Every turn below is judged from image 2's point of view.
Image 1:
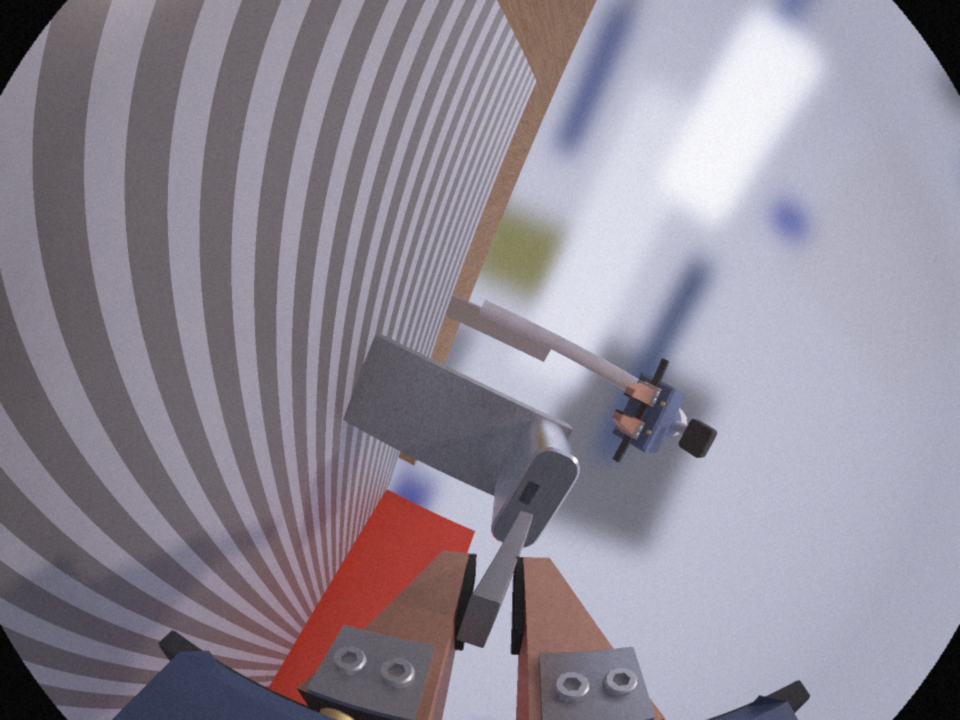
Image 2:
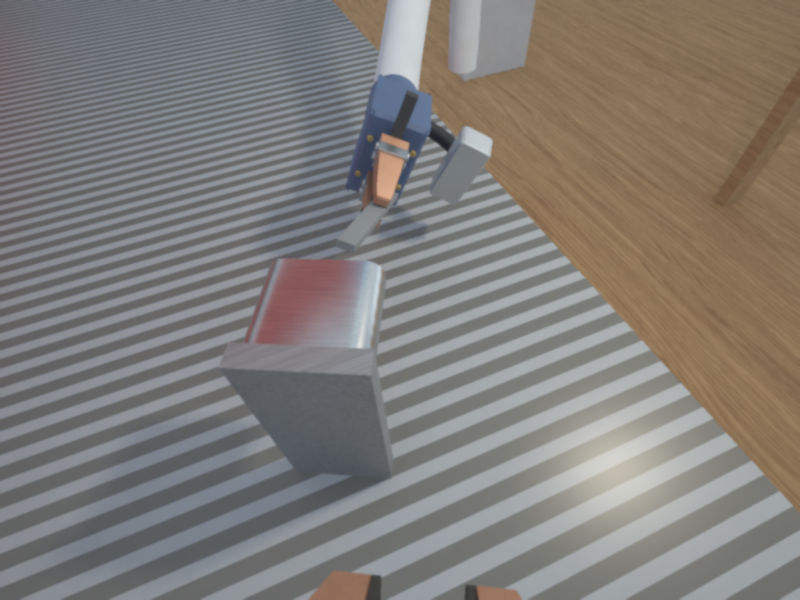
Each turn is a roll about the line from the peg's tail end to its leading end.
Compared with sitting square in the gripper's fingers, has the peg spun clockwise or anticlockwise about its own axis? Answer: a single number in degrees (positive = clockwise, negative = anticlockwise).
-11
